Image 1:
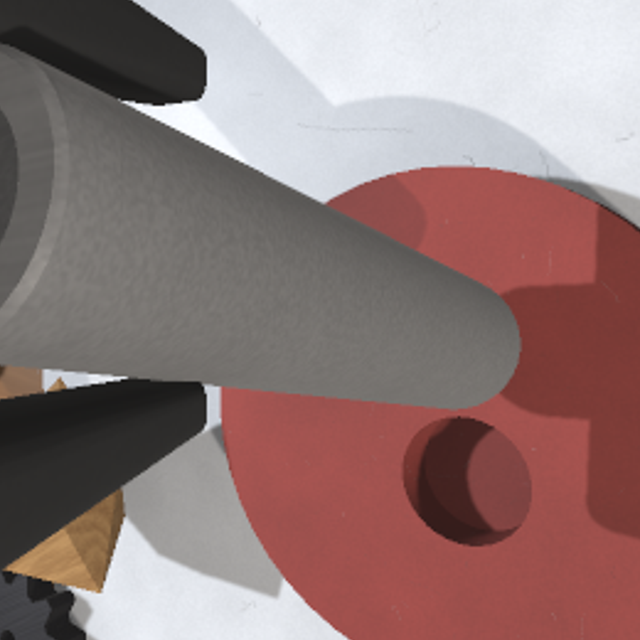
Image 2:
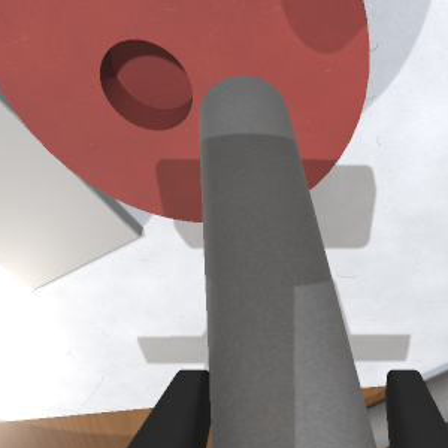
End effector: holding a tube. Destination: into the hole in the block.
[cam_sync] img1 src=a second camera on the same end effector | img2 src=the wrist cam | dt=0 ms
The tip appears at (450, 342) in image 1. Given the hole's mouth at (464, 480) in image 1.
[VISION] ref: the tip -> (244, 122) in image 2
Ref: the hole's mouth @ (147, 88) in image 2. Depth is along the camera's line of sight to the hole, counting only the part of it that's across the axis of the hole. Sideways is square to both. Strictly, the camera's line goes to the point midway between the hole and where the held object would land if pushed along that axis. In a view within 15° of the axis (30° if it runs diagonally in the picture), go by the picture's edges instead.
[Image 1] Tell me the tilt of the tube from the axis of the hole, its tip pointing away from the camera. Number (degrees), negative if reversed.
+4
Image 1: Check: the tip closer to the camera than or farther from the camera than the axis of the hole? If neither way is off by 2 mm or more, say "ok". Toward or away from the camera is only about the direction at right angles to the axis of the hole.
Closer
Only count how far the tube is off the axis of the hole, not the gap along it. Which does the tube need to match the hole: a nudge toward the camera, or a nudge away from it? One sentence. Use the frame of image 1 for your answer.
It needs a nudge away from the camera.
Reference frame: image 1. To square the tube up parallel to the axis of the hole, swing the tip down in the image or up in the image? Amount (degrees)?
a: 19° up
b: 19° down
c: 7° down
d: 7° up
d
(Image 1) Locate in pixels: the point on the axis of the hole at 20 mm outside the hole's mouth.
(431, 500)
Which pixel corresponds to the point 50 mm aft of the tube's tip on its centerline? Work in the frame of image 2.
(261, 233)
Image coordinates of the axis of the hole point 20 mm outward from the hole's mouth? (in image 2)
(133, 121)
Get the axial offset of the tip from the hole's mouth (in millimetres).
17.3 mm
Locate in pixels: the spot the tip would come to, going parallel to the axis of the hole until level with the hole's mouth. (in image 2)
(249, 93)
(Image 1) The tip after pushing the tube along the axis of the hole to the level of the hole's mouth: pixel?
(476, 337)
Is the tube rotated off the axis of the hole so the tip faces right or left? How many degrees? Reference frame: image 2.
Left, 8°
